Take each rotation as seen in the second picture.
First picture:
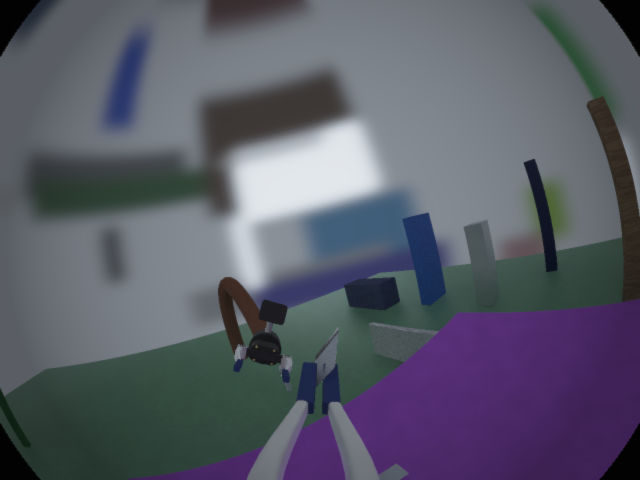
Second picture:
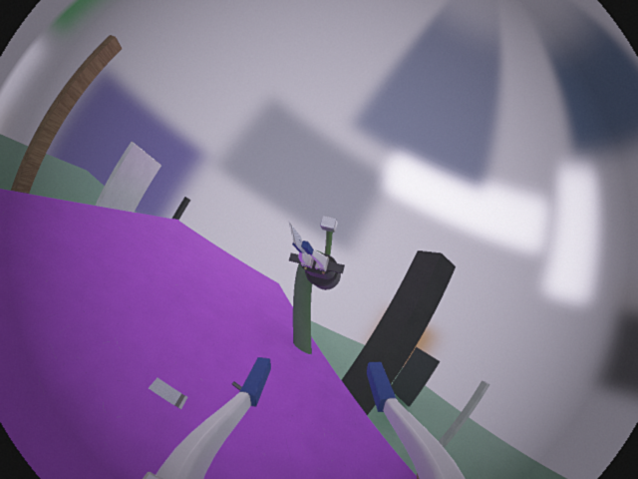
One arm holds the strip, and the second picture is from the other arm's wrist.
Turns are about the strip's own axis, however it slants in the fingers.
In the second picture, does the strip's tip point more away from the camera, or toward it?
toward
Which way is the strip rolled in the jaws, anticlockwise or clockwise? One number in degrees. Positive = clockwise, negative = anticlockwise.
-31
